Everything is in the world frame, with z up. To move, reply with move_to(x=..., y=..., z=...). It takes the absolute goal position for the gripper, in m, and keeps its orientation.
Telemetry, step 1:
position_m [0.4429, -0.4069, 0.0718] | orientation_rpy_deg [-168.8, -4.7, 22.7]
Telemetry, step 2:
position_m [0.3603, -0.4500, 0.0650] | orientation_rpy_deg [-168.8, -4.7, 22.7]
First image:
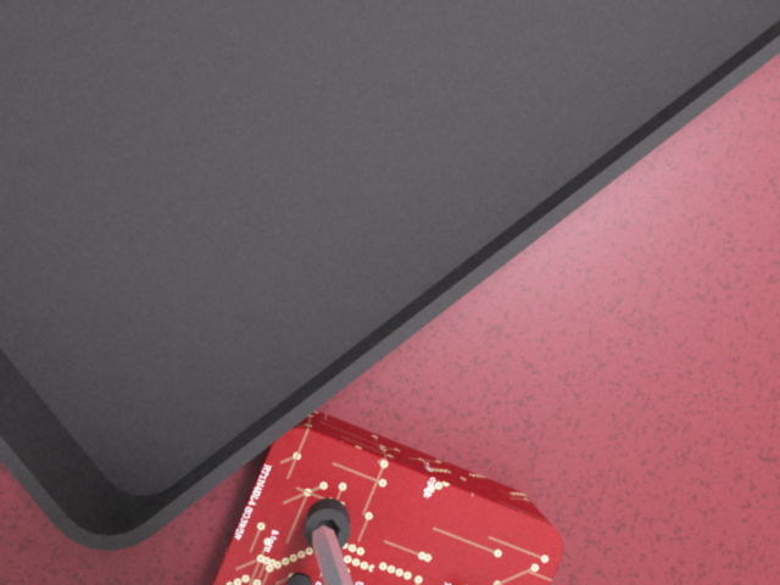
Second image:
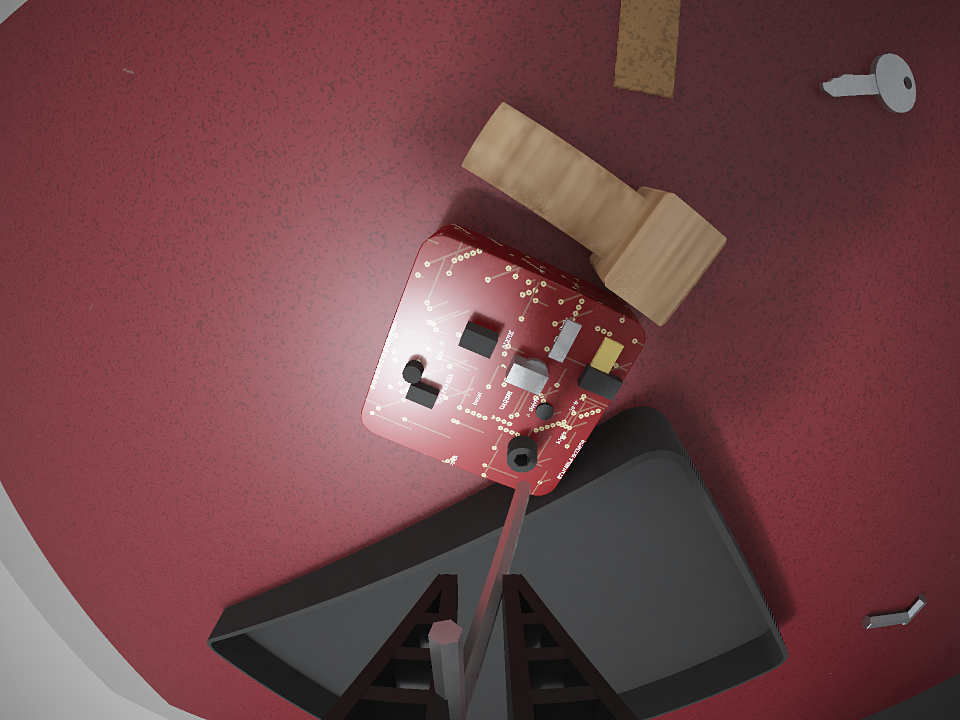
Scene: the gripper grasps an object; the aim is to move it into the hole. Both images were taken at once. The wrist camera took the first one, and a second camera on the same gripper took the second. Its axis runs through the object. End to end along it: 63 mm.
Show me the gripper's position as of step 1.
[0.4429, -0.4069, 0.0718]
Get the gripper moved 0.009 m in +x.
move_to(x=0.3693, y=-0.4500, z=0.0650)
